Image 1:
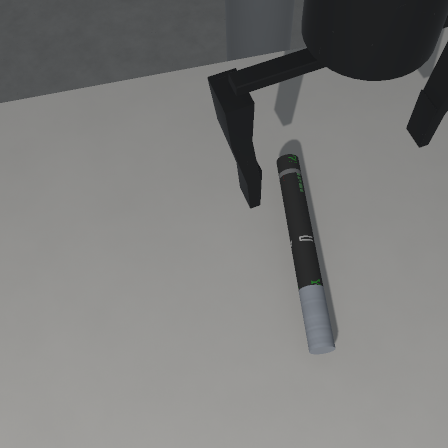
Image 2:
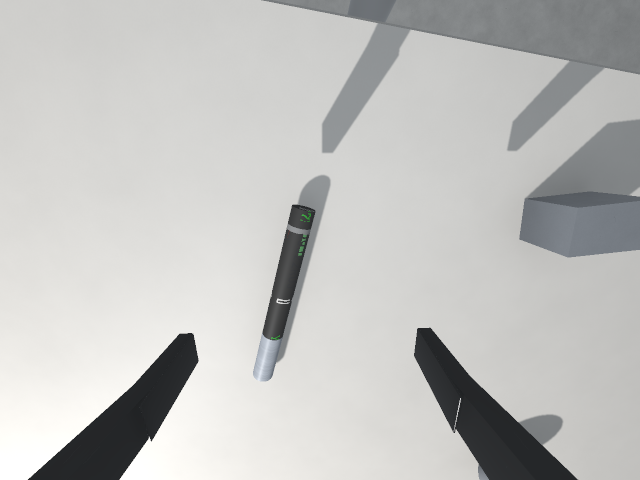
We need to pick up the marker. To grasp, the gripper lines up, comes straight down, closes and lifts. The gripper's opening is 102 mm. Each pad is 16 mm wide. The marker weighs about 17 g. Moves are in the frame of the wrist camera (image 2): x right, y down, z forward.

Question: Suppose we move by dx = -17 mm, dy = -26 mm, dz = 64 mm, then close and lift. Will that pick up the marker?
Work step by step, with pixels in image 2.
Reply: Open fingertips: (217, 272) and (358, 270)
Their height above the table: 5 mm
Way in: clear.
The fingers overlap it by 11 mm from their tips.
Width at the pads: 20 mm
Once gripped, the pads press on it head-on.
Weight: about 17 g
Center of mass: (281, 299), 22 mm horizontally from the middle of where it's gripped
The pads can hold that.
Answer: Yes.

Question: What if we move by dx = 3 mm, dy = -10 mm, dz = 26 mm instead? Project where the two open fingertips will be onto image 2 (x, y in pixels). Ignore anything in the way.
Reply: (224, 309) and (403, 305)

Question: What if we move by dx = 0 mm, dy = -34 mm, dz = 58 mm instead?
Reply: (237, 262) and (383, 260)

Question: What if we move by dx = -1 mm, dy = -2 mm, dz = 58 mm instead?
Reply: (236, 308) and (382, 305)

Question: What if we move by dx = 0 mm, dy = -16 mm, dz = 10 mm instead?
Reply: (205, 306) and (408, 302)
